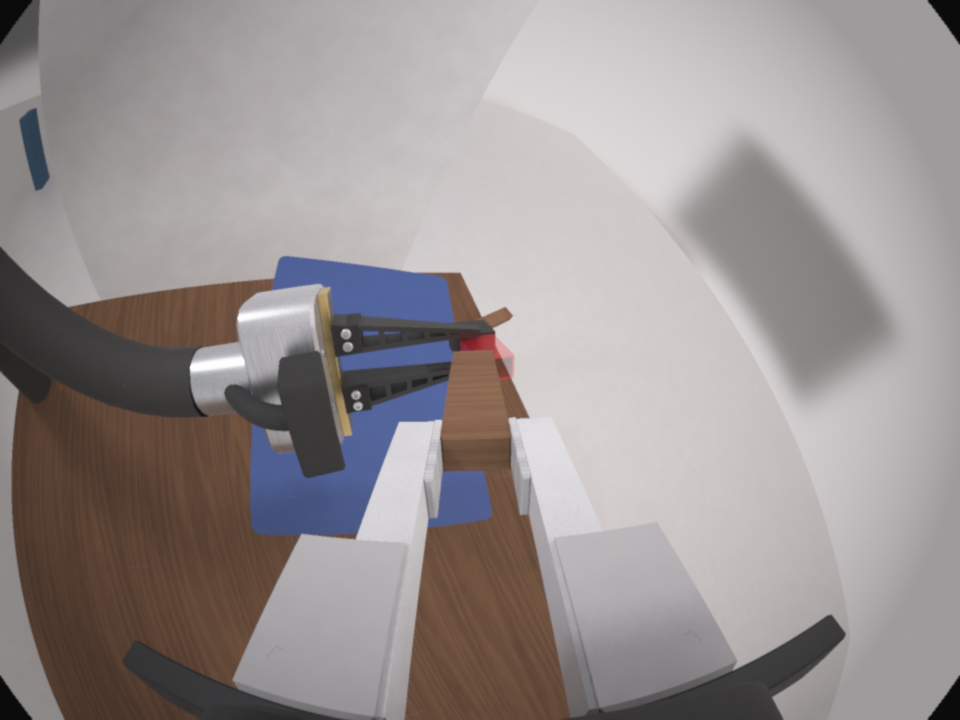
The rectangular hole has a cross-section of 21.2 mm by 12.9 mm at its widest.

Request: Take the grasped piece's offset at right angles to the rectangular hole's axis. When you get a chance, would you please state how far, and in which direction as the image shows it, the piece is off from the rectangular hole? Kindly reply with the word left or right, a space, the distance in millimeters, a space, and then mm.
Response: left 16.0 mm
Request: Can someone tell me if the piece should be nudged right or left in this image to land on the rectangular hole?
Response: It should be nudged right.
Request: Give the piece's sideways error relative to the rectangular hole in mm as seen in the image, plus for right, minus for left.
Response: -16.0 mm
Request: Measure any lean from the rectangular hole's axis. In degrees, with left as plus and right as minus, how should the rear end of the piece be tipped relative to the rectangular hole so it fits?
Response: -15°
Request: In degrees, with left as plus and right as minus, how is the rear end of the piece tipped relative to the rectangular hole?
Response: +15°
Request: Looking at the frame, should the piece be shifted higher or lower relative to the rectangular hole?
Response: Lower
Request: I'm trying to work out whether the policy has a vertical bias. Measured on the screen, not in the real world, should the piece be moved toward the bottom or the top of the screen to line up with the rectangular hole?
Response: Bottom
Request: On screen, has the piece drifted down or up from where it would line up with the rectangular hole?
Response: Up
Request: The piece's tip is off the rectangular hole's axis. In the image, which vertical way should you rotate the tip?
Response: Up
